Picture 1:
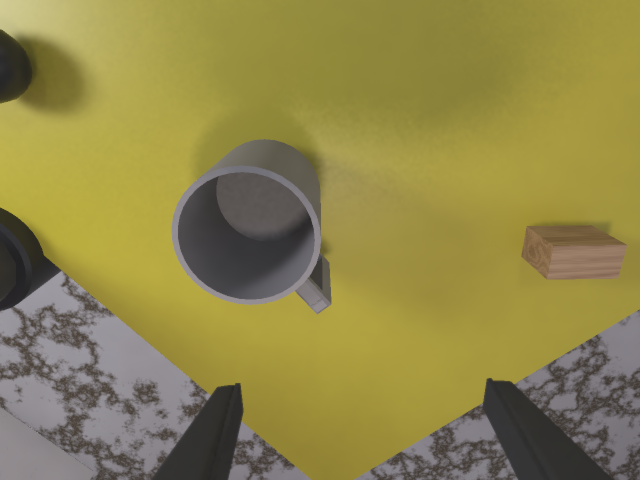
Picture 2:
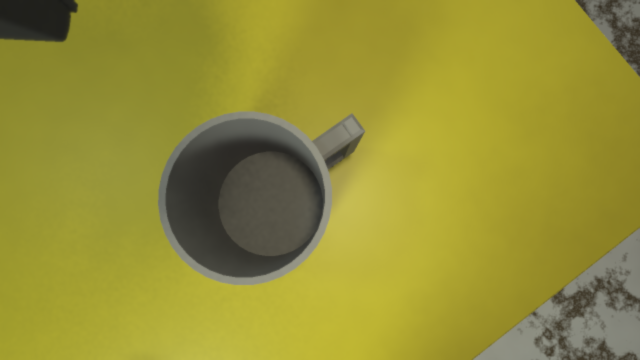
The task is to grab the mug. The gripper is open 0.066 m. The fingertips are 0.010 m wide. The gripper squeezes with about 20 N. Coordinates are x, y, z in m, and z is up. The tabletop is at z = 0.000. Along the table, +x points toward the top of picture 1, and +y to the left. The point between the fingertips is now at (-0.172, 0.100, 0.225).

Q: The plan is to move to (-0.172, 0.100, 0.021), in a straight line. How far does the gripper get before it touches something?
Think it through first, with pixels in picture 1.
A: Path of the gripper's tip: (362, 394) to (335, 195)
Height above the table: 0.225 m to 0.021 m
Nothing is in the way.
Answer: All the way

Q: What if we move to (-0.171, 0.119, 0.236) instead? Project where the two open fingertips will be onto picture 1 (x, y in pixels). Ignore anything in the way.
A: (159, 425) and (425, 420)

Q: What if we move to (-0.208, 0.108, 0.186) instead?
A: (246, 396) and (414, 393)

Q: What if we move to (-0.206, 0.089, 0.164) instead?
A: (297, 356) and (447, 353)
